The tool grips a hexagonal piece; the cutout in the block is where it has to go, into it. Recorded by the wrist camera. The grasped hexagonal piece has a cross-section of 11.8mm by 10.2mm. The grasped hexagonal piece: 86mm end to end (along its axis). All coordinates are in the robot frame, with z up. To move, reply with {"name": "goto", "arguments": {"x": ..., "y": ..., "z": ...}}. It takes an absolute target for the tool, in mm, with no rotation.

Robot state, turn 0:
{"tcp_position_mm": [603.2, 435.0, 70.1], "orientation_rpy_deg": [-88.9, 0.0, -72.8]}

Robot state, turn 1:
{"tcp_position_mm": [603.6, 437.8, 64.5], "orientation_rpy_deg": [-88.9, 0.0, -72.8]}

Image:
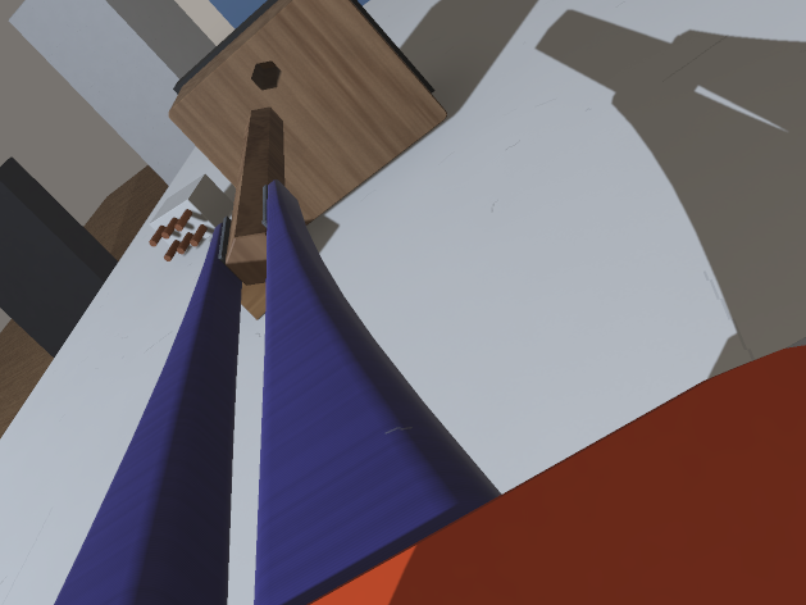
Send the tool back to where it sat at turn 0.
{"name": "goto", "arguments": {"x": 603.2, "y": 435.0, "z": 70.1}}

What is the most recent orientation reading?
[-88.9, 0.0, -72.8]
